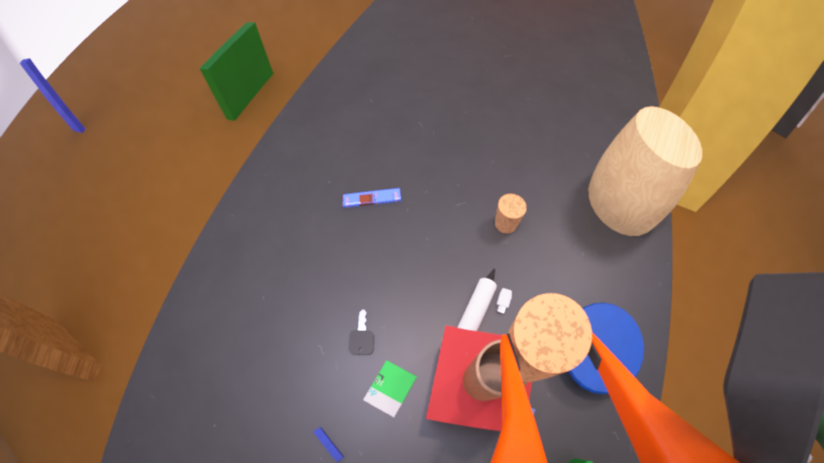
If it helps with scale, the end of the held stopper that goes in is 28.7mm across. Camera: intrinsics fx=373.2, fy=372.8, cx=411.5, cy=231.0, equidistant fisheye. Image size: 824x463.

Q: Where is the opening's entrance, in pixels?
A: (504, 367)

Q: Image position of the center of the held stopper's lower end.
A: (527, 354)

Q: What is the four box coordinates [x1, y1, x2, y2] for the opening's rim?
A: [478, 342, 529, 392]

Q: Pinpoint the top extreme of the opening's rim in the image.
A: (502, 342)

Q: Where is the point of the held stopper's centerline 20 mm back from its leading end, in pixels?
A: (540, 344)

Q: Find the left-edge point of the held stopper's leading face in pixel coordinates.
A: (500, 356)

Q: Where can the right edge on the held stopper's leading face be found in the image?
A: (553, 352)

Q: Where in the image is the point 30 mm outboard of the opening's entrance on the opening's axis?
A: (516, 359)

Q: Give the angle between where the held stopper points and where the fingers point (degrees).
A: 52

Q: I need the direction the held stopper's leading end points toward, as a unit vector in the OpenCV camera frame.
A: [0.03, 0.51, 0.86]

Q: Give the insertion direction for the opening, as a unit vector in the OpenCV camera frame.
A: [0.03, 0.47, 0.88]

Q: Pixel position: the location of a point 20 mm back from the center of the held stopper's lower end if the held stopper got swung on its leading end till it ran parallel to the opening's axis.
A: (540, 346)

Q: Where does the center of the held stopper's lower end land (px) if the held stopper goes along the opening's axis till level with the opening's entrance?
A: (508, 367)

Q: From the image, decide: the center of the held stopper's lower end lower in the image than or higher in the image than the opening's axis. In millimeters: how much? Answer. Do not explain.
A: 0 mm

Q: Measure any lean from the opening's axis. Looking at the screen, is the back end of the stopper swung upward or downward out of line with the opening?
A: upward

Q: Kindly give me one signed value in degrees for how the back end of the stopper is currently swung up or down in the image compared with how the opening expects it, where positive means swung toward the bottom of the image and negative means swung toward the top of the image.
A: -3°

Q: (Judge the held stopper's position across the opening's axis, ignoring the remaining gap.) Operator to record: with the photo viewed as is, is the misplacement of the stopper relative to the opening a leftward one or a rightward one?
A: Rightward

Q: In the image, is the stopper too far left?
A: No
